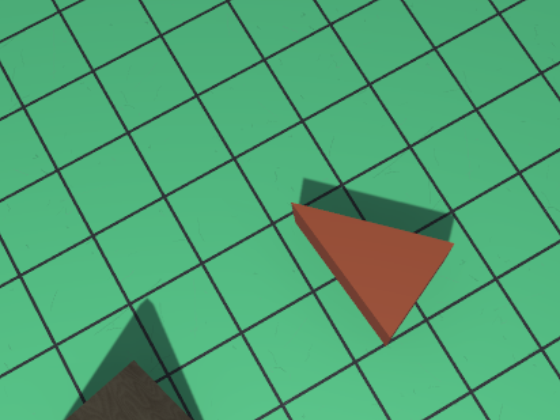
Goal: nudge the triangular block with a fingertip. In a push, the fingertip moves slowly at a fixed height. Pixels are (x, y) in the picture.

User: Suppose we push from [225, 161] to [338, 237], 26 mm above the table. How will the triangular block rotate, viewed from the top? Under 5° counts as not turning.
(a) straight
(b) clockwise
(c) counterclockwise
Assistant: a
